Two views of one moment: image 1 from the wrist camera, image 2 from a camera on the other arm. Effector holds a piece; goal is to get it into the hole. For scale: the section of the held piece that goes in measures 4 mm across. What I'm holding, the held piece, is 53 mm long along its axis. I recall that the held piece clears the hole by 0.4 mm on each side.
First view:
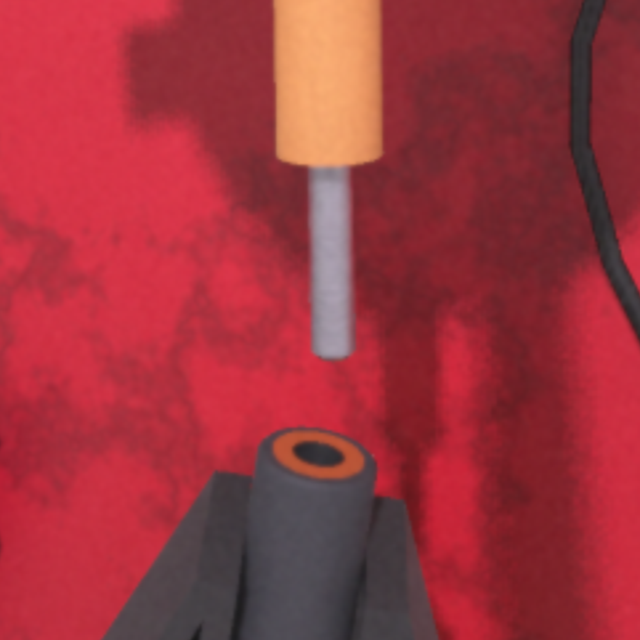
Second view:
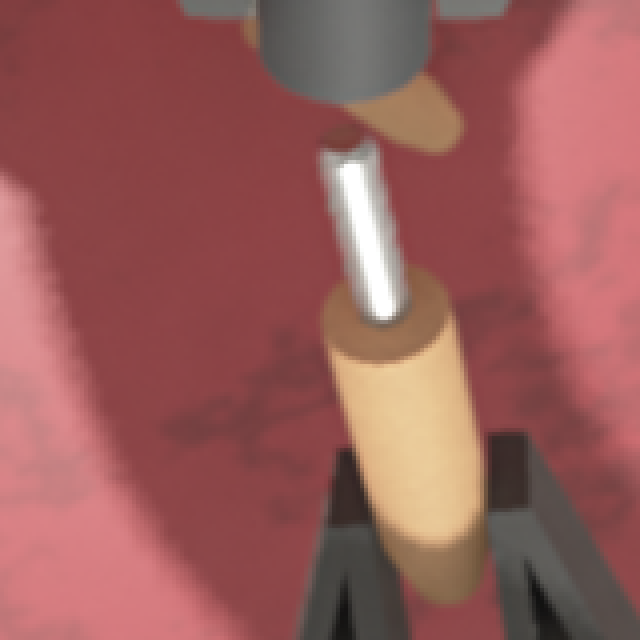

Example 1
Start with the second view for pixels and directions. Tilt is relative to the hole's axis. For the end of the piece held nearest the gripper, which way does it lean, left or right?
right

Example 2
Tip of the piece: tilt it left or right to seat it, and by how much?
Right by 10°

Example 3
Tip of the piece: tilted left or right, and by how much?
Left by 10°

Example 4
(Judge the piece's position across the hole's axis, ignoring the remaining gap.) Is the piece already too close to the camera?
No

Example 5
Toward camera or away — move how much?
0.7 mm toward the camera.
